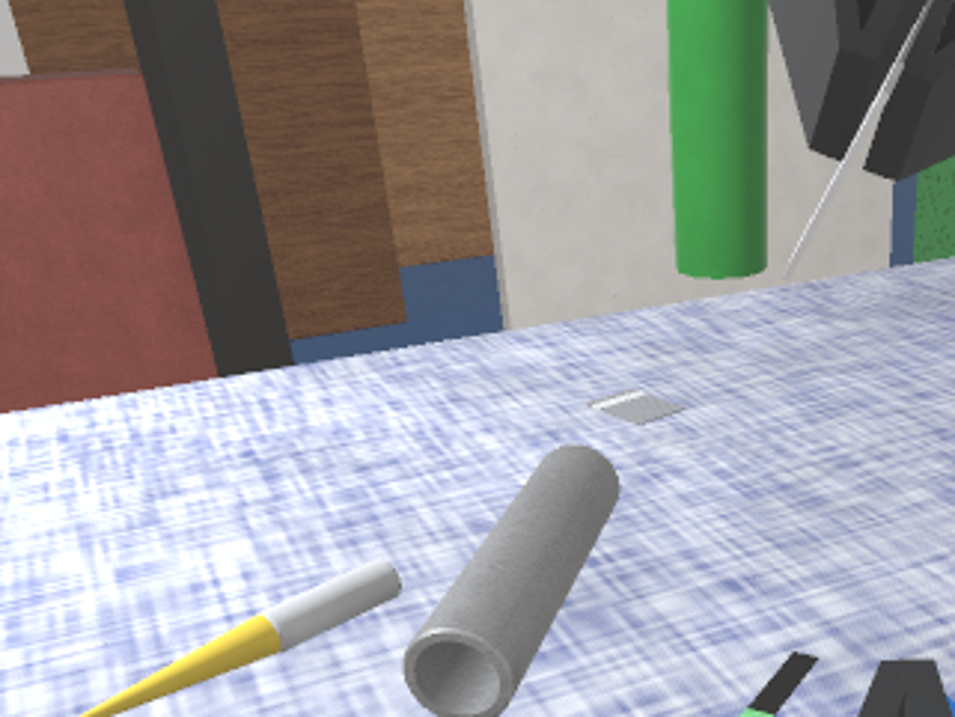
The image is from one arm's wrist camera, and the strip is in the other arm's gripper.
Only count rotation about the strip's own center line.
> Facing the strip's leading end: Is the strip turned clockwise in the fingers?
yes
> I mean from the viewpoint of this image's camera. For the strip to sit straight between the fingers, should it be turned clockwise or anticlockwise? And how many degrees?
anticlockwise, 10 deg
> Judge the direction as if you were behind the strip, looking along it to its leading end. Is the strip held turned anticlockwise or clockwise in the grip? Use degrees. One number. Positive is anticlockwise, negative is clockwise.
10
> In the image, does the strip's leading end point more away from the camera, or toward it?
toward
